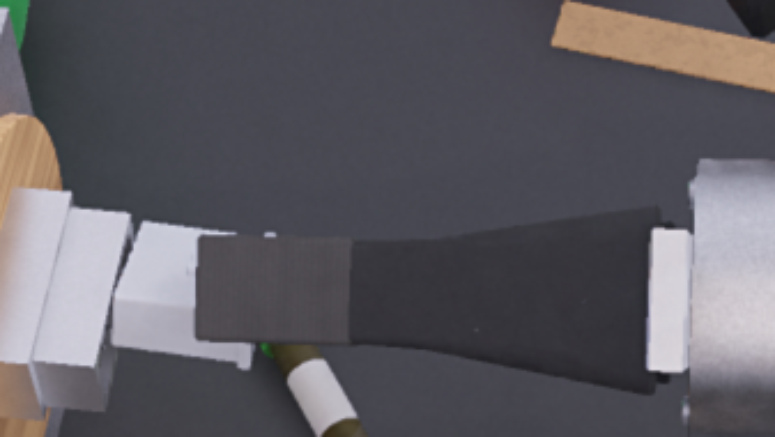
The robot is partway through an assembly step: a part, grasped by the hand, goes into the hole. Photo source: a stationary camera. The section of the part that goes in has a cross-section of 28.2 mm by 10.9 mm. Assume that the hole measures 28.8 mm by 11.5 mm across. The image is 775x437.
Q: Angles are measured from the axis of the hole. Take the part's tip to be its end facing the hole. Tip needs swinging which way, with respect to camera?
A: Away from the camera.
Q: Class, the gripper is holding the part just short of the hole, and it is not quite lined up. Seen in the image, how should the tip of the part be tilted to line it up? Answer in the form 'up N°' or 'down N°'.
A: down 2°
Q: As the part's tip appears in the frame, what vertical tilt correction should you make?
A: Tip tilted down
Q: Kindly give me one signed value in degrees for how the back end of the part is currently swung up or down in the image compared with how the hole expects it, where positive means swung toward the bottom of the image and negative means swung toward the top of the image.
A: +2°
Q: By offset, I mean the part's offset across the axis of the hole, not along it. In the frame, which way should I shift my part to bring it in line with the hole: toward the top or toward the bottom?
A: bottom
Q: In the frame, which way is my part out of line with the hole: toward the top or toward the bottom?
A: top
